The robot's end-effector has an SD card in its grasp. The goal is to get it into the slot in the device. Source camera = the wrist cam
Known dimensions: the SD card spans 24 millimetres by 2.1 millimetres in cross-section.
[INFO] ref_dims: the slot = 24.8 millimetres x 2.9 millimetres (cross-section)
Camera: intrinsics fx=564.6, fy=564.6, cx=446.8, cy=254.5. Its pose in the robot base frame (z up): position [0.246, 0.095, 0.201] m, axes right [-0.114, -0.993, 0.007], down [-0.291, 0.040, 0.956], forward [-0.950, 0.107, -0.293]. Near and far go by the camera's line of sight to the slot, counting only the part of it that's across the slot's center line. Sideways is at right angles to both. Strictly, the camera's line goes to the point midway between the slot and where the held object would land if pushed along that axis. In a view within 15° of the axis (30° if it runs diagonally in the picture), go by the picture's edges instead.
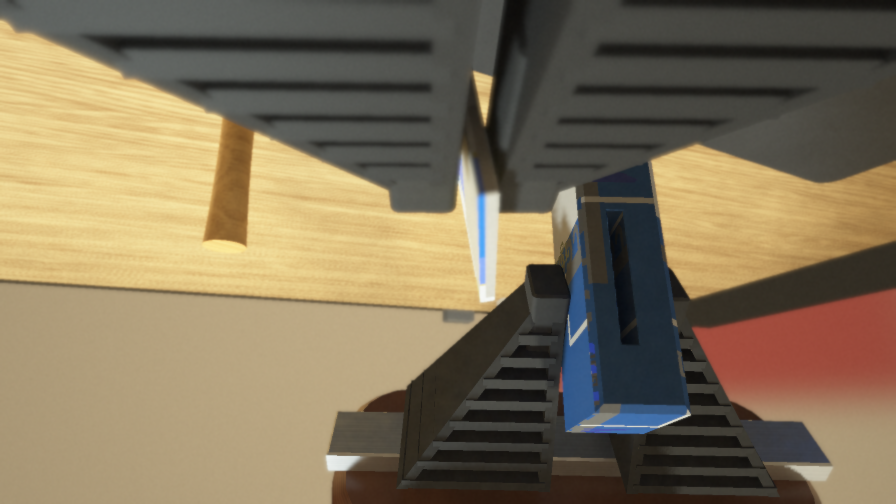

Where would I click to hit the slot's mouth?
(622, 273)
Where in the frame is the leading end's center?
(473, 228)
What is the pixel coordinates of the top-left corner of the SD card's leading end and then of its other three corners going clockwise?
(455, 164), (467, 161), (494, 300), (480, 302)
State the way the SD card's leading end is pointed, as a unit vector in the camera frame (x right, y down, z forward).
[0.06, 0.39, 0.92]
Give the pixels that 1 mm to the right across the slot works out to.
6.0
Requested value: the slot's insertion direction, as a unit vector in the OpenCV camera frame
[-0.01, 0.42, 0.91]
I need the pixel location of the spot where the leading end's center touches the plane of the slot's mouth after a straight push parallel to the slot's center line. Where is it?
(470, 259)
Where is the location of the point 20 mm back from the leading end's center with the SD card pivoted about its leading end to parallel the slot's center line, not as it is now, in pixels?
(482, 153)
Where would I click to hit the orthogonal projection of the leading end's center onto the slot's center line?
(644, 244)
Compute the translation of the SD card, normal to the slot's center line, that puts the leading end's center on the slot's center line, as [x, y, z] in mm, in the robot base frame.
[-2.9, -25.9, 2.8]
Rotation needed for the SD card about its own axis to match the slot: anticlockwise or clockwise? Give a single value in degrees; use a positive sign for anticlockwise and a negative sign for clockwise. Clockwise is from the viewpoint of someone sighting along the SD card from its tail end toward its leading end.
-10
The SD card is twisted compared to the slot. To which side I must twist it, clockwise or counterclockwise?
Clockwise
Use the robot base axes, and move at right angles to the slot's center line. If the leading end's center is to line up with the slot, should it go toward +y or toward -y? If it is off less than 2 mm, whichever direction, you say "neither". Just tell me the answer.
-y
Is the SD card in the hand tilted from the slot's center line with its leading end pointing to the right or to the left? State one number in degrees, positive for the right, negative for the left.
3
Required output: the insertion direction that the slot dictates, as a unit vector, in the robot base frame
[-0.98, 0.12, 0.13]
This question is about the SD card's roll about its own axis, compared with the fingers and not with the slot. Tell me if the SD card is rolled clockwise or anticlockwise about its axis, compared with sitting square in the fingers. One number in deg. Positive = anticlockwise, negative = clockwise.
8
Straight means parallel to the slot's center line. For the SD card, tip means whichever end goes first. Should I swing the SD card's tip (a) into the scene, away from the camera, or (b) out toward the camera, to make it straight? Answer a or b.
b
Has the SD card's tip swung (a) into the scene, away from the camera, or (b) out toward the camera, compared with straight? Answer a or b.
a
